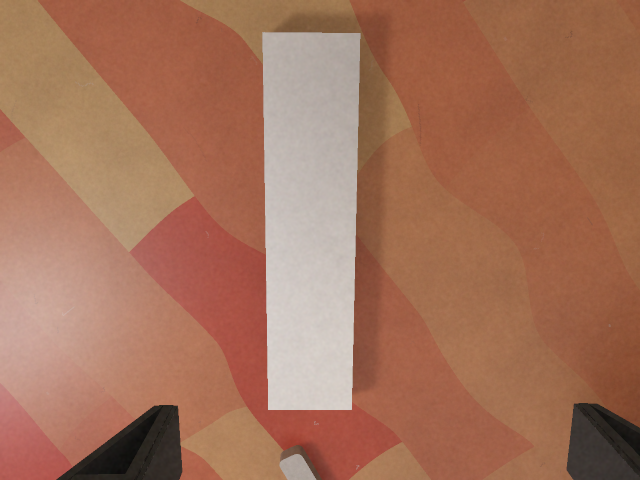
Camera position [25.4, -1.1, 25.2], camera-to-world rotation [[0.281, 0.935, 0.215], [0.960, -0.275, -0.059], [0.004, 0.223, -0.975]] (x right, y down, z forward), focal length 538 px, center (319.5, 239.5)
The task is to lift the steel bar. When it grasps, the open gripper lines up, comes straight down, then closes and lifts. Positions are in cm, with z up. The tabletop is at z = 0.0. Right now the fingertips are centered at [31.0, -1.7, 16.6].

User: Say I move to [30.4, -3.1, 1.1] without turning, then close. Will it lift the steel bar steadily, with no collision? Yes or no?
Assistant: Yes

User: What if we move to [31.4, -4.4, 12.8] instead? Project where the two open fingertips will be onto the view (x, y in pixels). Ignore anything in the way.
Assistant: [123, 392] and [398, 391]

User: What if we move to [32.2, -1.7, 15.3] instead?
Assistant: [216, 453] and [551, 451]

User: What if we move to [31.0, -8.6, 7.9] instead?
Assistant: [54, 340] and [255, 340]
